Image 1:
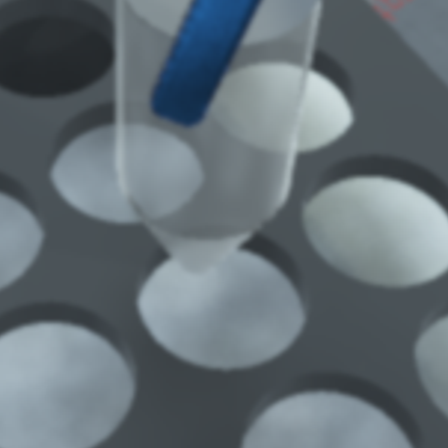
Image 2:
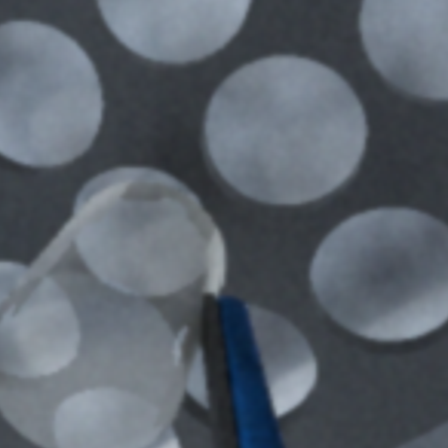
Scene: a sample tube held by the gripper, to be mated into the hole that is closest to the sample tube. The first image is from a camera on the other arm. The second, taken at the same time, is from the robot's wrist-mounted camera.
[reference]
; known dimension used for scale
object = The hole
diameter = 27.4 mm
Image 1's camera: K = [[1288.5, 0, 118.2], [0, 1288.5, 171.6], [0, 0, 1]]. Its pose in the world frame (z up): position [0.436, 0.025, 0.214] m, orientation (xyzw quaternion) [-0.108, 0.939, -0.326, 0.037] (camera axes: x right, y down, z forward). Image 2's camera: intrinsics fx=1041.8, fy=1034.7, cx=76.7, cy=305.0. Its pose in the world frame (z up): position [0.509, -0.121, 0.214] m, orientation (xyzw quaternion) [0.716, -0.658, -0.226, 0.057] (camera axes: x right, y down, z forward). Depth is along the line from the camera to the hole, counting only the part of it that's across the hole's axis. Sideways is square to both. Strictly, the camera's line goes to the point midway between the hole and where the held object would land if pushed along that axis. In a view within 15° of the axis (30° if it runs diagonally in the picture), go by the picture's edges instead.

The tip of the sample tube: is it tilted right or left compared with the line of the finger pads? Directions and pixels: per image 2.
Right
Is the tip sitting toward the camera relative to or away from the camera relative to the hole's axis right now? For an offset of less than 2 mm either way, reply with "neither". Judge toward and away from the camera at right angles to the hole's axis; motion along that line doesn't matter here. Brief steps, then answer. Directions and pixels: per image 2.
Image 2: tip at [168, 215], hole at [136, 240]
Image 1: tip at [196, 258], hole at [222, 294]
Let g be the gap along the axis, d the offset away from image 2's camera, and s the offset to the right in image 2
s ≈ 2.7 mm
In image 2 it looks -6.6 mm out along the axis: 0.38 g + 0.93 d - 0.02 s = -6.6
In image 1 it looks 5.3 mm out along the axis: 0.55 g - 0.42 d + 0.72 s = 5.3
Solving: g = 0.6 mm, d = -7.3 mm
So: Toward
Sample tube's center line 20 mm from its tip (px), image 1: [202, 183]
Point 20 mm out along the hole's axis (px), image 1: [231, 220]
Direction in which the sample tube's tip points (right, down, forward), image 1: [0.00, 0.62, 0.78]
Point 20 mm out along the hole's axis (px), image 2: [112, 279]
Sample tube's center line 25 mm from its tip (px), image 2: [141, 263]
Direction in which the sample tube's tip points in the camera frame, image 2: [0.25, -0.38, 0.89]
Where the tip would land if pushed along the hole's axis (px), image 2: [169, 215]
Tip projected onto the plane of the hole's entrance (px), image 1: [196, 259]
